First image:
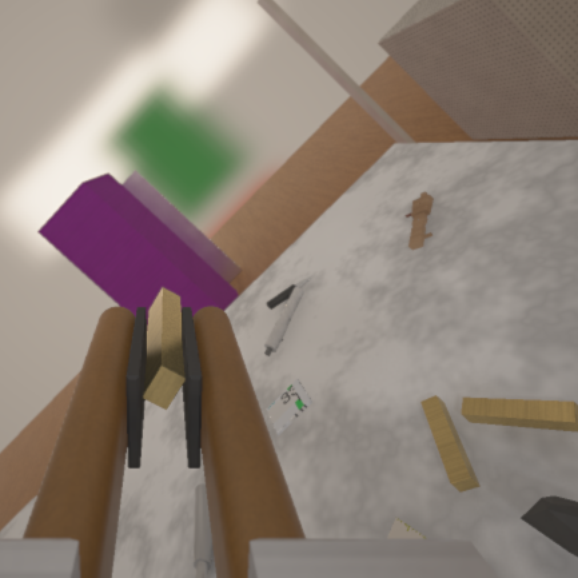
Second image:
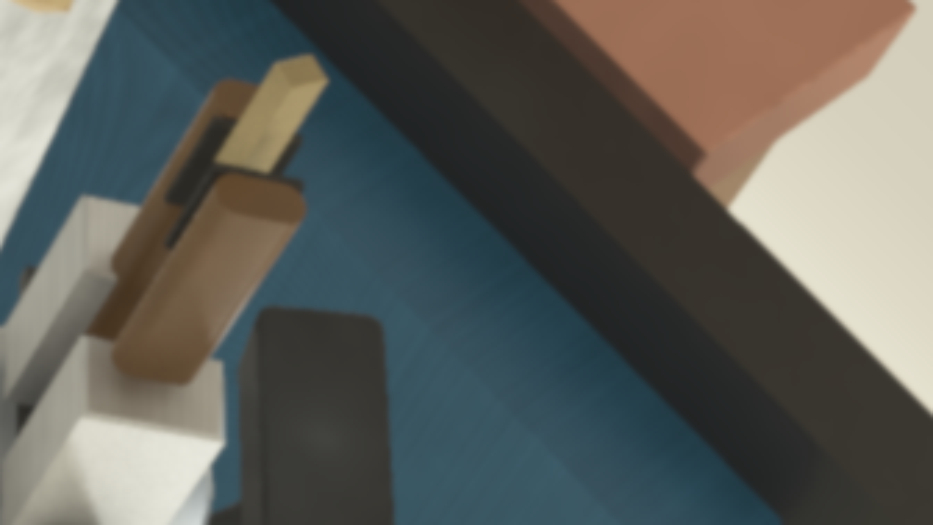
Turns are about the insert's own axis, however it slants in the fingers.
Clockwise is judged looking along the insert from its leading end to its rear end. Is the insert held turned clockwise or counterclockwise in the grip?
counterclockwise
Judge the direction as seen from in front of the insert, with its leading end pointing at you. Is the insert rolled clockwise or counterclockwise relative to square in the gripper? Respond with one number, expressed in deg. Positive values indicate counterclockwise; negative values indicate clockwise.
29
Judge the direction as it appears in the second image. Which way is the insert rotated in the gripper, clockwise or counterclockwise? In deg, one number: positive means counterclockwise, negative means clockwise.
29
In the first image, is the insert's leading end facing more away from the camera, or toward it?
away
